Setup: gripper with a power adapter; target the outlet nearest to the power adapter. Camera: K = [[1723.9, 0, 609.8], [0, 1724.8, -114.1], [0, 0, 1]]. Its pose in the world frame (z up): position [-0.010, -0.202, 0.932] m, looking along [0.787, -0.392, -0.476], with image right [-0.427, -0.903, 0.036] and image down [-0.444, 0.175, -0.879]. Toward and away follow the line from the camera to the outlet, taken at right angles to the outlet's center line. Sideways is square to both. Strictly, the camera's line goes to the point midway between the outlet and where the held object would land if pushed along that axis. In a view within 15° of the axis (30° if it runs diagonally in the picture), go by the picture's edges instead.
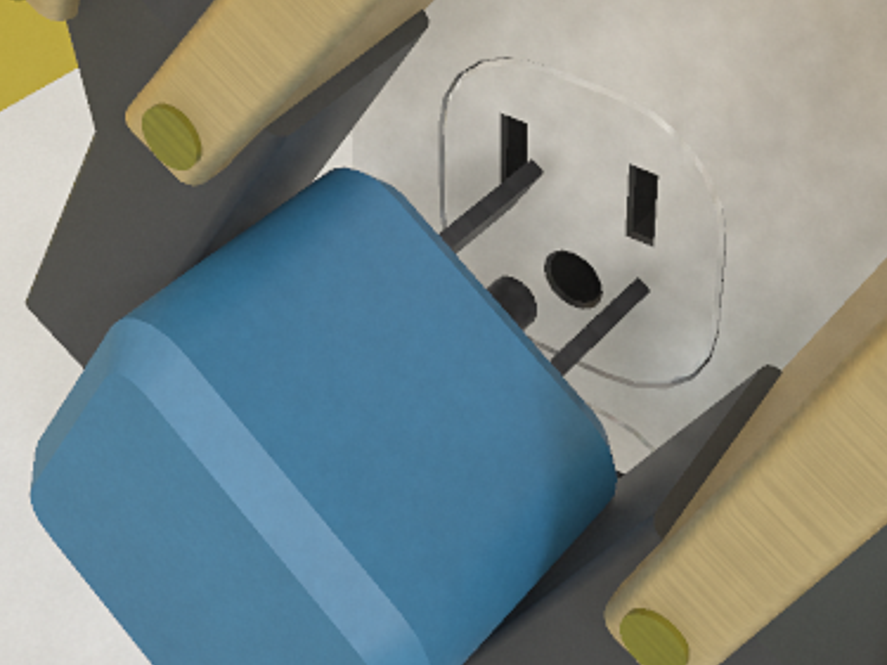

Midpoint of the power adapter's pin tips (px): (548, 266)
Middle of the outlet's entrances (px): (574, 227)
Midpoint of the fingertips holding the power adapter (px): (319, 474)
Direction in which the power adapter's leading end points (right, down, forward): [0.58, -0.38, 0.73]
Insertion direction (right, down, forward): [0.51, -0.39, 0.76]
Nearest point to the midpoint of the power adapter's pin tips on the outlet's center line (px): (545, 257)
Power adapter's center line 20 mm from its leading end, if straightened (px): (405, 416)
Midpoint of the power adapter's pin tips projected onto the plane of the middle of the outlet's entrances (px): (578, 236)
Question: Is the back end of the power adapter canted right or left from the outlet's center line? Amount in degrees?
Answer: 4 degrees left
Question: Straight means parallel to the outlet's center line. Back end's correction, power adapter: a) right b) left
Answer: a
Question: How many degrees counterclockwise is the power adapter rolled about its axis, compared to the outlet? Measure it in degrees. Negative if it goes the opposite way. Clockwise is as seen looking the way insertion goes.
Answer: -32
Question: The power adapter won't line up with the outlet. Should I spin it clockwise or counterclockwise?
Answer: Spin it 32° counterclockwise.
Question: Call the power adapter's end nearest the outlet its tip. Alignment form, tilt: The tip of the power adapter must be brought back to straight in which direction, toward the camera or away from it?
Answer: The tip must be brought back 3° away from the camera.
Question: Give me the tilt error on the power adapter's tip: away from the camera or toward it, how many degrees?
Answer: Toward the camera, 3°
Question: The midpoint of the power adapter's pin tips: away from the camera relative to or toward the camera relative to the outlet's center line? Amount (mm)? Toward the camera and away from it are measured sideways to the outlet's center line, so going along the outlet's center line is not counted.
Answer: 0.5 mm away
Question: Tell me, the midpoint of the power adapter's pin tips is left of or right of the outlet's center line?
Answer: Right
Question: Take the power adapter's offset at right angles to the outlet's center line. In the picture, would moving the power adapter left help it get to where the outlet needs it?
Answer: Yes
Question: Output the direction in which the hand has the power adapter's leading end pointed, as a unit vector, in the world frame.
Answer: [0.49, -0.87, 0.01]
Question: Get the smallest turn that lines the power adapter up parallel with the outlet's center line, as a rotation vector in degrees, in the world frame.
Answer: [0, 0, 4]
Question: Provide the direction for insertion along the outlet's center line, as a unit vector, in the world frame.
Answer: [0.56, -0.83, 0.00]
